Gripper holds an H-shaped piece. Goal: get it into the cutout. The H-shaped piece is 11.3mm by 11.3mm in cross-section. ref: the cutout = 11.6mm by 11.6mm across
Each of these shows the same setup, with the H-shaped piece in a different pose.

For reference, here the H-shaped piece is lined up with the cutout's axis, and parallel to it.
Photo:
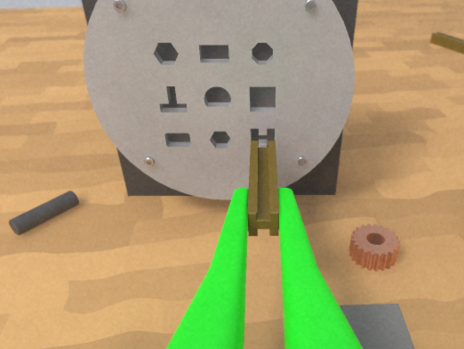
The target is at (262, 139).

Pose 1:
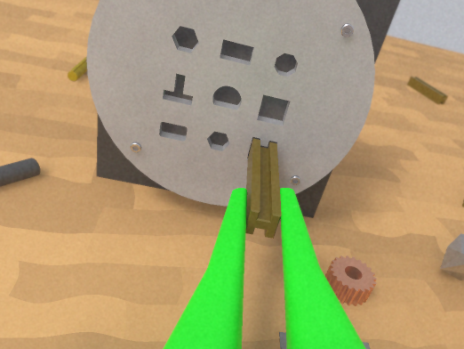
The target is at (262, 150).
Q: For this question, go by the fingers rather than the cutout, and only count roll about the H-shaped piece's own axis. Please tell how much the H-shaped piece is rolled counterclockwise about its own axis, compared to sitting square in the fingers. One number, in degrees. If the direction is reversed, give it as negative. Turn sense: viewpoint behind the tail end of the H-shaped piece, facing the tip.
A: -14
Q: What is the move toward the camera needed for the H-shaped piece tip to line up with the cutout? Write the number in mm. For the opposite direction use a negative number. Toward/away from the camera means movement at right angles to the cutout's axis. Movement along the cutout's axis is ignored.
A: 0.0
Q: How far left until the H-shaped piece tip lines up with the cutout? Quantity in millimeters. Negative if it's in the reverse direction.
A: 0.0
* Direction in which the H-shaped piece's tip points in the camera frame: [-0.02, -0.60, 0.80]

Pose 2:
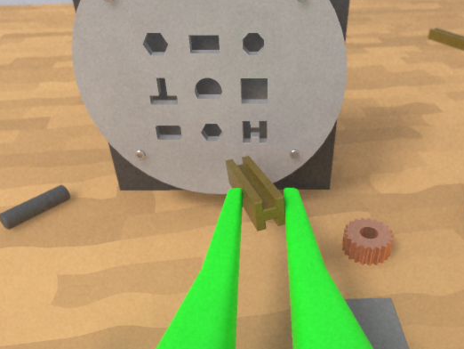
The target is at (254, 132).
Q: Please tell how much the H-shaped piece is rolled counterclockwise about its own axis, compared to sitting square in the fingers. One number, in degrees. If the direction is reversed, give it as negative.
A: +7
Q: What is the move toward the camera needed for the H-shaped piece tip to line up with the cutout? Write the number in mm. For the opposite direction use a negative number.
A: +12.8
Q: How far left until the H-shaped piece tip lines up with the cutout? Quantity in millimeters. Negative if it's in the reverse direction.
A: -6.8
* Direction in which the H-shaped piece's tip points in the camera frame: [-0.28, -0.38, 0.88]

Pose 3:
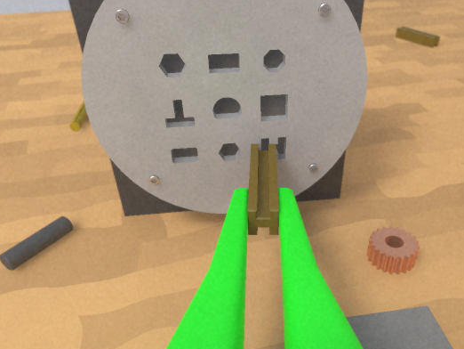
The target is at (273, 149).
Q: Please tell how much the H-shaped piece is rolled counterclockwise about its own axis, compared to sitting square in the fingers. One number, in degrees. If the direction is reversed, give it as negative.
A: 0
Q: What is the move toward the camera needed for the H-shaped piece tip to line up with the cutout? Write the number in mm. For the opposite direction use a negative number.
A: +0.4
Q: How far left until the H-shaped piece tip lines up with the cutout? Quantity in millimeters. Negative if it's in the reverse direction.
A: -5.4
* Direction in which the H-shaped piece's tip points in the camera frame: [-0.01, -0.56, 0.83]

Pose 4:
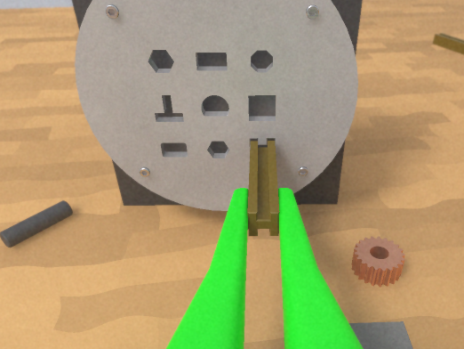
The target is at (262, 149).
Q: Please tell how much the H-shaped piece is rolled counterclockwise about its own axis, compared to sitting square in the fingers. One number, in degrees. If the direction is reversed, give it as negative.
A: 0
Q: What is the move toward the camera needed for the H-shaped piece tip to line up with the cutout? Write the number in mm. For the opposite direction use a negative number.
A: 0.0
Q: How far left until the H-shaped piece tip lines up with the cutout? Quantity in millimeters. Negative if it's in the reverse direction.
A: +0.1
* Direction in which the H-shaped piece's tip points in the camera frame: [-0.02, -0.60, 0.80]

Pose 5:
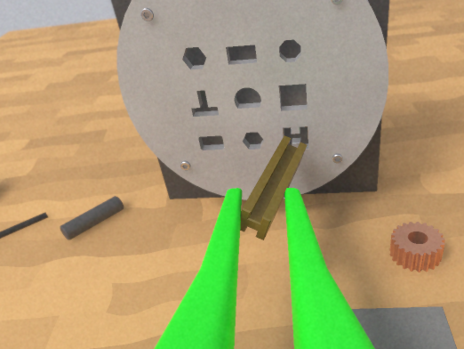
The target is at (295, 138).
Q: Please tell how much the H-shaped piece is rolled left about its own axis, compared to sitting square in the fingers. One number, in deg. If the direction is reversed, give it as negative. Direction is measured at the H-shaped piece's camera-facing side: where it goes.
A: -15
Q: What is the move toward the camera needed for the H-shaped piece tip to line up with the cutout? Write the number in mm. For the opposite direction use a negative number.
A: +0.6
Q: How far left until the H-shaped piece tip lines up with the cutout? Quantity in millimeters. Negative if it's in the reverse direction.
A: -1.4
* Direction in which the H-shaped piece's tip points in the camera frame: [0.30, -0.61, 0.73]

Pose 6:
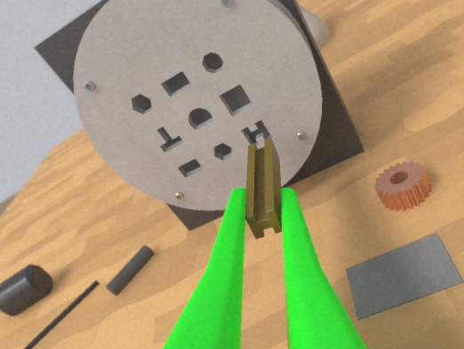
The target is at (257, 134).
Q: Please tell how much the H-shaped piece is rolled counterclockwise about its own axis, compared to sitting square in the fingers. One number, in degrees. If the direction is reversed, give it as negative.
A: +20
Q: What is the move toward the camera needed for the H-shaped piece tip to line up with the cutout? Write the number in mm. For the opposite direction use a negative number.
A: -2.1
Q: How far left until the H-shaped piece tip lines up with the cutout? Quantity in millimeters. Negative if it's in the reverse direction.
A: +3.7
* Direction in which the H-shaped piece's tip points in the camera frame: [-0.02, -0.60, 0.80]

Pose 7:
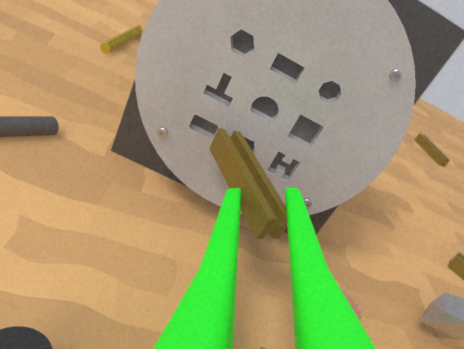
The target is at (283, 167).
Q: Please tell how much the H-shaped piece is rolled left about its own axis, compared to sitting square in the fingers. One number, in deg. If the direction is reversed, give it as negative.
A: -28
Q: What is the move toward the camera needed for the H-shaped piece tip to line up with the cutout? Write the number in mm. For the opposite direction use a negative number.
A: -9.3
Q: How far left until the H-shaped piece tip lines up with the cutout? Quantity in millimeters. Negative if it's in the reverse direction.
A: -29.4
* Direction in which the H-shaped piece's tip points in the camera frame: [-0.40, -0.71, 0.58]
